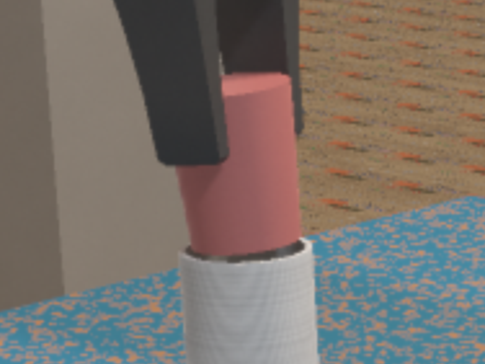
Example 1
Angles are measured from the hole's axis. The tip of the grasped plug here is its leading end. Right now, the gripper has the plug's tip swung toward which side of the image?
Right
